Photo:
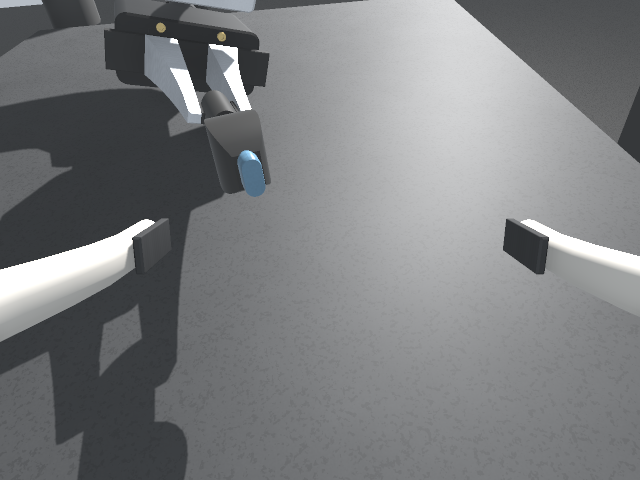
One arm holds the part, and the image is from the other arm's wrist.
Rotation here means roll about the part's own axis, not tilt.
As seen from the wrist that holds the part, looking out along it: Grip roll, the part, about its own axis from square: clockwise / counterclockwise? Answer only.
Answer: clockwise
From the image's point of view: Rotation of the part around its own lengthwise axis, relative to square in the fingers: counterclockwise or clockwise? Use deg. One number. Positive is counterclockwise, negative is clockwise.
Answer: 17.7
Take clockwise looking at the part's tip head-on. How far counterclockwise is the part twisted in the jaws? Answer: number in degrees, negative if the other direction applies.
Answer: 17.7
